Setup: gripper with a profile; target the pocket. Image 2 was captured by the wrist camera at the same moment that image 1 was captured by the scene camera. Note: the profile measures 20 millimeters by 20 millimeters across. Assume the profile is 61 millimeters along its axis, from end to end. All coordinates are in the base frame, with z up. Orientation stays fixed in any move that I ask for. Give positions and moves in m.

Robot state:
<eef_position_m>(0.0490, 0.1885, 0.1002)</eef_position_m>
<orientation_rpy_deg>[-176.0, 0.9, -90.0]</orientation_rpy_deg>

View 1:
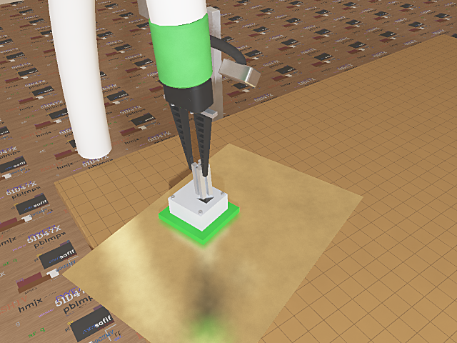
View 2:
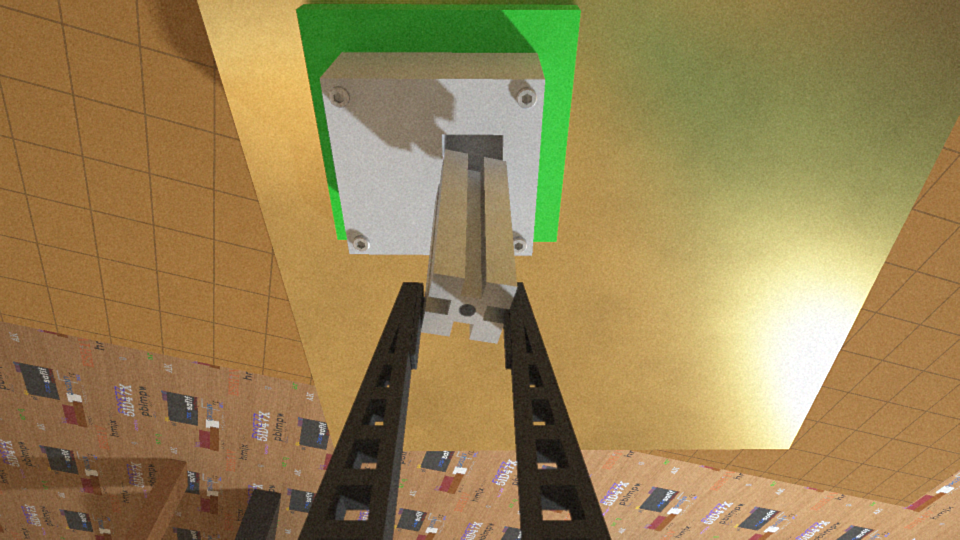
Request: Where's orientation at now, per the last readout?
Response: [-176.0, 0.9, -90.0]
